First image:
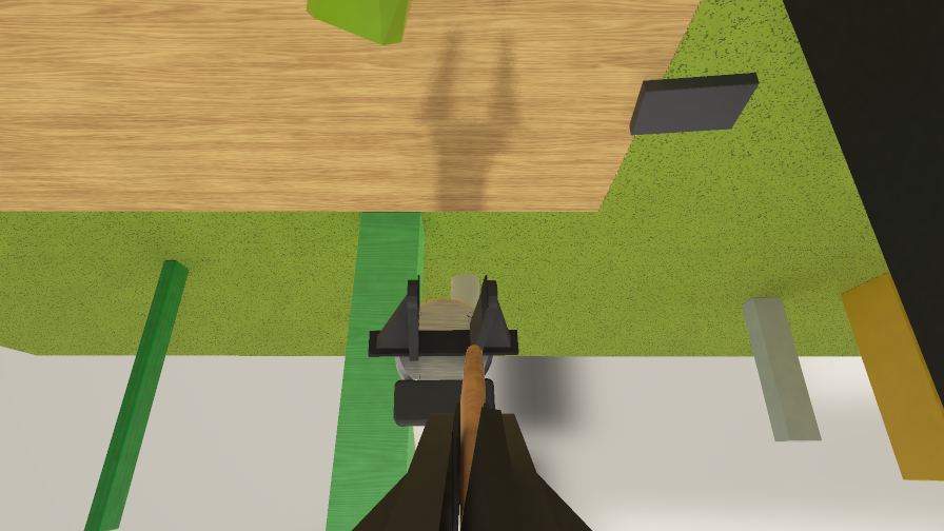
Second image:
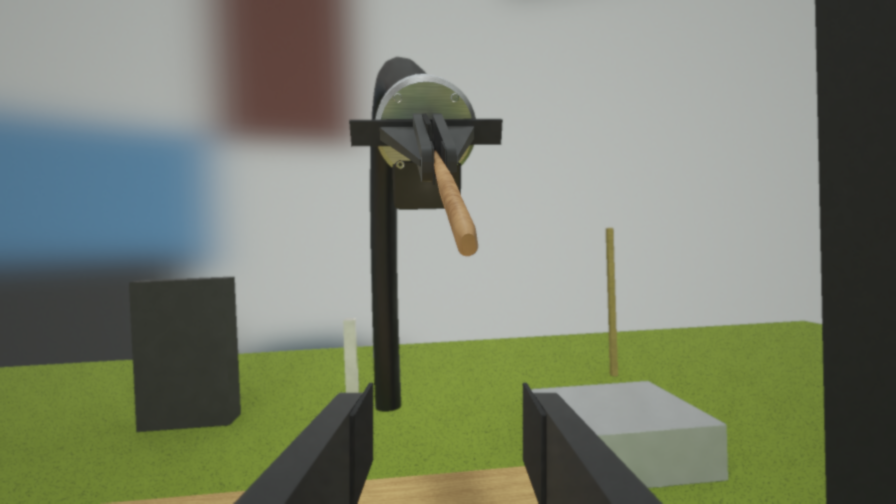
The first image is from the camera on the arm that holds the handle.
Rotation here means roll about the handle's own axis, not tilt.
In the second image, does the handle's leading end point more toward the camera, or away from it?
toward
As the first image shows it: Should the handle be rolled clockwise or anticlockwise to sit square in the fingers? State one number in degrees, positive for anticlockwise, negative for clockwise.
10
